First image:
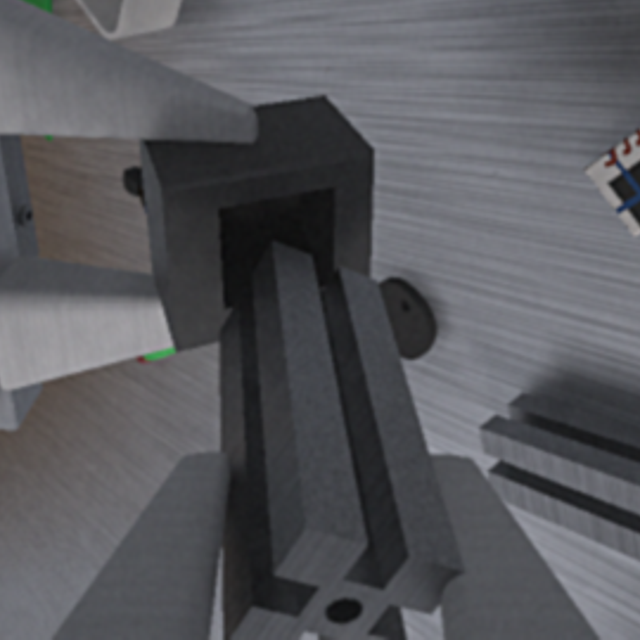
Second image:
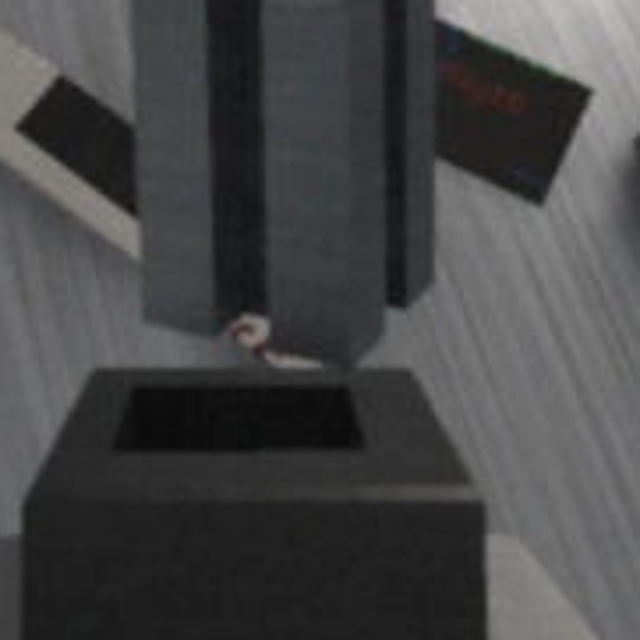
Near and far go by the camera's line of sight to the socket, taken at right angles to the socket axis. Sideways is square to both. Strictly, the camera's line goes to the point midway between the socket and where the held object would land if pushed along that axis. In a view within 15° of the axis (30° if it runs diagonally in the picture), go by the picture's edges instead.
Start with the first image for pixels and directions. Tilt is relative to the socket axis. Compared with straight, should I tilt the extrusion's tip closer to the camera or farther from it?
Closer to the camera.

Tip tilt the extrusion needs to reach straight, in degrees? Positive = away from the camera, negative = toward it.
-6°

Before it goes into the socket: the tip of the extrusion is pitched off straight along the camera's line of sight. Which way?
Away from the lens

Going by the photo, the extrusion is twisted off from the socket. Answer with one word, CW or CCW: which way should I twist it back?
CCW

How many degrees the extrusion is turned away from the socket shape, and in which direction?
28° clockwise

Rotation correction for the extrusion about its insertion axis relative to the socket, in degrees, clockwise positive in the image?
-28

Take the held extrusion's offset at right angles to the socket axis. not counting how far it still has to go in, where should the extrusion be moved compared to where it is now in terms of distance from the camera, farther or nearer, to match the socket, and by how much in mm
nearer, 4.7 mm

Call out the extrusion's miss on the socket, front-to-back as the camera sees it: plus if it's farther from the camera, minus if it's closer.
+4.7 mm

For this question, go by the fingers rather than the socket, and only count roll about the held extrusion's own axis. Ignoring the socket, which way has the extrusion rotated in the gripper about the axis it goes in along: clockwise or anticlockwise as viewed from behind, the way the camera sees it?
clockwise

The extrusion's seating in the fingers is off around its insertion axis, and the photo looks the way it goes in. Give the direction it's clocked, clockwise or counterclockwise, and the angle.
clockwise, 28°

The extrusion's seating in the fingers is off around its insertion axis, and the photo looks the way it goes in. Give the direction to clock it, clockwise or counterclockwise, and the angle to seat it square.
counterclockwise, 28°

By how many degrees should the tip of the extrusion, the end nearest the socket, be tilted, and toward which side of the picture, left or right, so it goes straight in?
12° to the left

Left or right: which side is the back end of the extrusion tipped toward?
Left

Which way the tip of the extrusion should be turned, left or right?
It should be turned to the left.
